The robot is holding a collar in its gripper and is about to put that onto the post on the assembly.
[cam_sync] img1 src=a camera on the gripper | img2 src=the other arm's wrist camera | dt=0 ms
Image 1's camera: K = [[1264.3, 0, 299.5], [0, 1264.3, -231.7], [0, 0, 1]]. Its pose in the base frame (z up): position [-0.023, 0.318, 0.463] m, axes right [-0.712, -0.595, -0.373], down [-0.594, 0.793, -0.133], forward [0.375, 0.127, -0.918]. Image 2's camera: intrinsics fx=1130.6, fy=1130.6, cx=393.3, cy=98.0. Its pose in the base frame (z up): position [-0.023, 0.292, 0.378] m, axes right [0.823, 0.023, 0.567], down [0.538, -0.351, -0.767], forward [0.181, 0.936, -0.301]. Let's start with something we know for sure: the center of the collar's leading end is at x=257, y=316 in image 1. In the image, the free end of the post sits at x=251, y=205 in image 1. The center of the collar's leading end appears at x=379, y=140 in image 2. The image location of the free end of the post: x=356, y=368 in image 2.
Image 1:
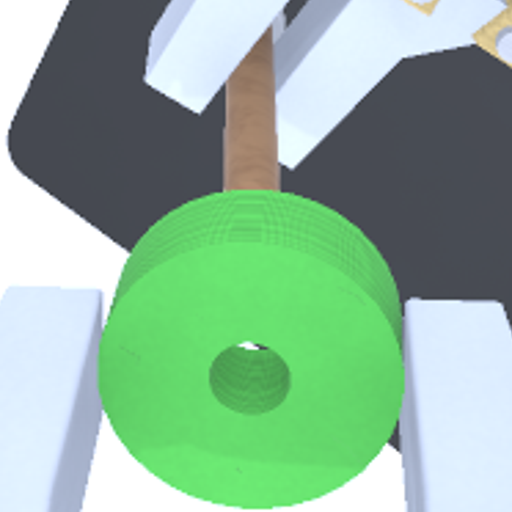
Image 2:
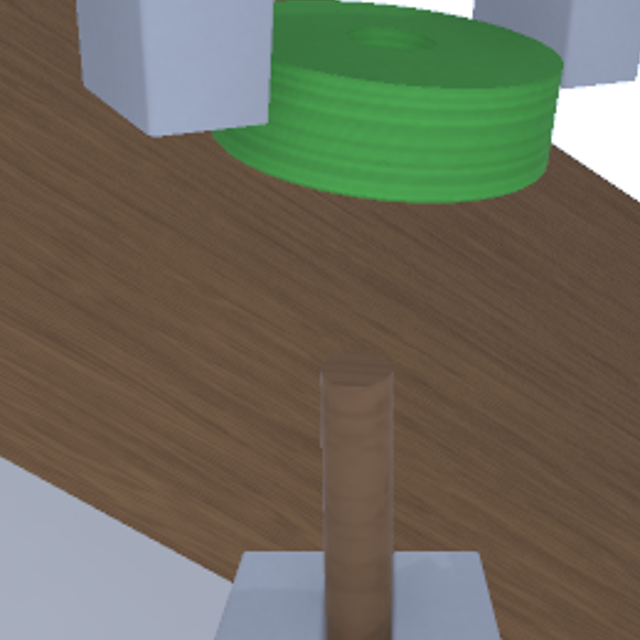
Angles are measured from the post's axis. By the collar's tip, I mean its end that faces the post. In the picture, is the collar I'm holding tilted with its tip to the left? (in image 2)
Yes
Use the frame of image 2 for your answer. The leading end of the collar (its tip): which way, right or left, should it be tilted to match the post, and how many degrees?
Right, 7°
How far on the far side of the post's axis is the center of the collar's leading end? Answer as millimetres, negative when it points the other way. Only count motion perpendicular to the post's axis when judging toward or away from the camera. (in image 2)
-3.8
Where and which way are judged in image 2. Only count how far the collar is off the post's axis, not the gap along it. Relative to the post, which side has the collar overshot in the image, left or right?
Right
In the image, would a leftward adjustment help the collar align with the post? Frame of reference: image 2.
Yes
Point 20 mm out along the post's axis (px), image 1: x=253, y=334
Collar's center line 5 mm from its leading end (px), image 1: x=253, y=352
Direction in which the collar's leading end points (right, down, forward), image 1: [0.05, -0.22, 0.97]
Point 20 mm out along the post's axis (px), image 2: x=354, y=156
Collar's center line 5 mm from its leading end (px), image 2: x=386, y=81
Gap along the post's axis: 22.6 mm
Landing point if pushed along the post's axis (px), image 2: x=380, y=390
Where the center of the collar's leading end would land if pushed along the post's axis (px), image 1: x=255, y=172
